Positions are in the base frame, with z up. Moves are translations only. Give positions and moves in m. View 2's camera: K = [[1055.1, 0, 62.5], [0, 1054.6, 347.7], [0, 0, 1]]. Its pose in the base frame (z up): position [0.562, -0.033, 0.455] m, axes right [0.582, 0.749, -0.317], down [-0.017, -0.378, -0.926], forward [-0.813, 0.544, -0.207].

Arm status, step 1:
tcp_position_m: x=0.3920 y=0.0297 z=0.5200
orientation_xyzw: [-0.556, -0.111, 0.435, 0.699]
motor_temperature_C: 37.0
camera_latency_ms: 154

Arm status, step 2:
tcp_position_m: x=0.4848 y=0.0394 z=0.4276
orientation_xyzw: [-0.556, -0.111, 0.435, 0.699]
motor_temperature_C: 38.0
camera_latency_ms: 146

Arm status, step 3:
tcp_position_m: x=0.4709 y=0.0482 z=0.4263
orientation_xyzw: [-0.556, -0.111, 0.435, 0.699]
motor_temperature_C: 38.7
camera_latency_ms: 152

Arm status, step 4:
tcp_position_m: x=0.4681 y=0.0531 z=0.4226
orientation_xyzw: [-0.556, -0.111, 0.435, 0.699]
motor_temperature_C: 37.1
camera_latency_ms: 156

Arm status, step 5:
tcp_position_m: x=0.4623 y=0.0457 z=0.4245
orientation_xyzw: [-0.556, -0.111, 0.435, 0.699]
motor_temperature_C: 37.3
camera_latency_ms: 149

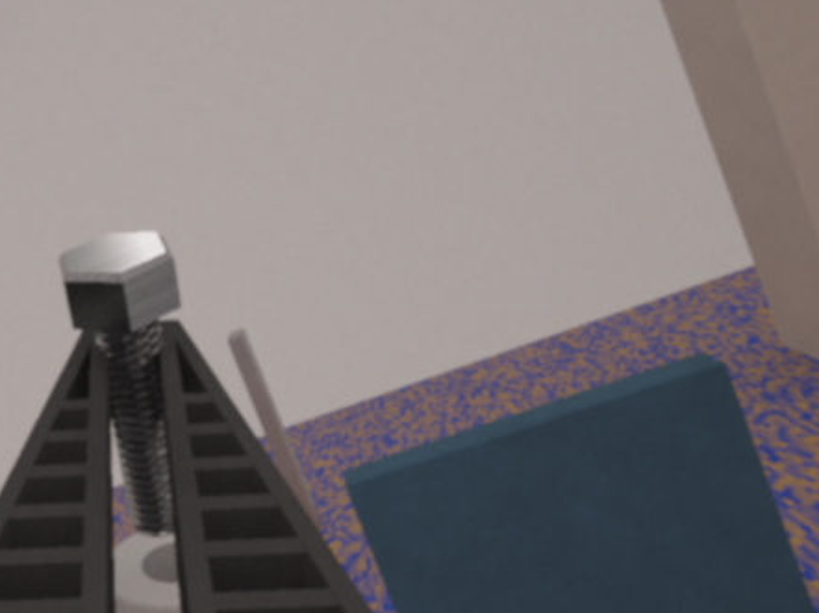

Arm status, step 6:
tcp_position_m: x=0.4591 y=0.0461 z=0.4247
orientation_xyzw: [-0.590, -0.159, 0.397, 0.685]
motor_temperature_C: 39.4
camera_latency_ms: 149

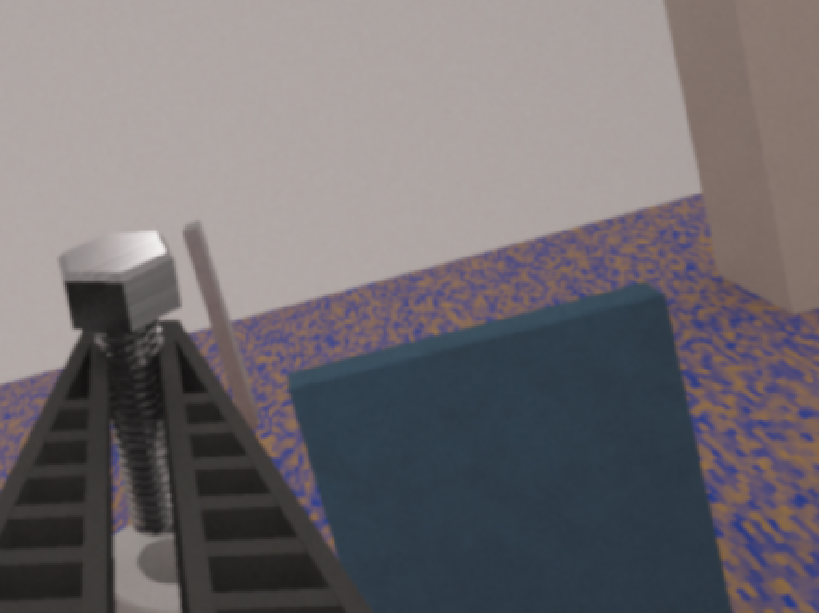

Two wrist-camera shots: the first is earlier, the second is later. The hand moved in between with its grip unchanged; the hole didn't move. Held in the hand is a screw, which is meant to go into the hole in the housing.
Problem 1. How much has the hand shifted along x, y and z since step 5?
x=-0.0032 y=0.0004 z=0.0002
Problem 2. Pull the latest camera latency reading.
149 ms
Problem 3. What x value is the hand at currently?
0.4591
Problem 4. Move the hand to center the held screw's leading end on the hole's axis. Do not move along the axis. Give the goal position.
x=0.4606 y=0.0461 z=0.4241
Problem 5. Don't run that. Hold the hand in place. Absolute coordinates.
x=0.4591 y=0.0461 z=0.4247
